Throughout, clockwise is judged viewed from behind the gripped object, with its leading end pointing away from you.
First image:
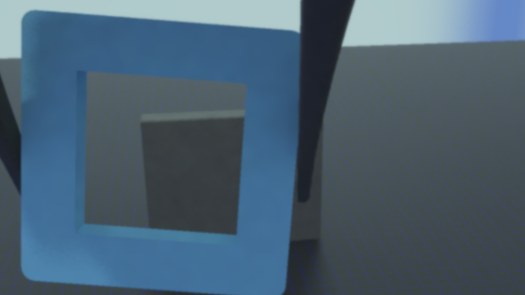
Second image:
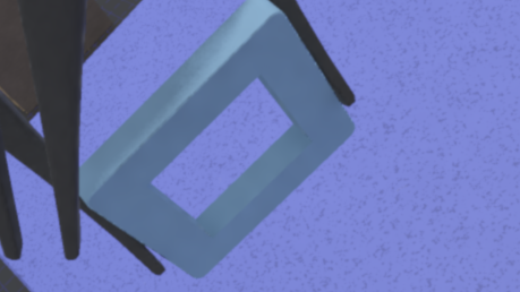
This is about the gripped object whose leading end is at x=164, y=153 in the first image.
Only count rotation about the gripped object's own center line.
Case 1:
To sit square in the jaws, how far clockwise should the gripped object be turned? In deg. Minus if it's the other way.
-4
